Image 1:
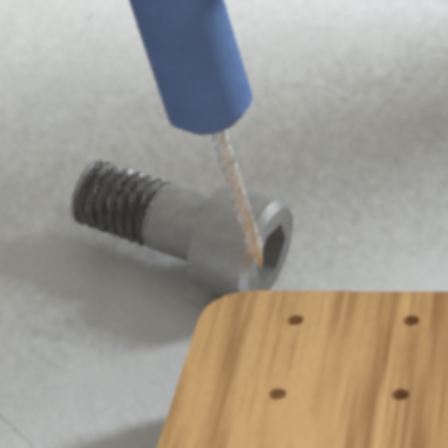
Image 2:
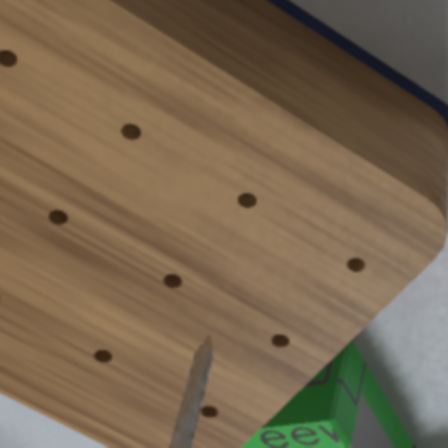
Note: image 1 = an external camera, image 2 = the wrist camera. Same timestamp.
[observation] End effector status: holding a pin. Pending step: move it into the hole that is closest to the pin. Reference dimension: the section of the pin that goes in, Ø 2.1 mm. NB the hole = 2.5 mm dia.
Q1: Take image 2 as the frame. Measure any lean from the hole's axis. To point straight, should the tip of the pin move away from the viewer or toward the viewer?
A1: toward
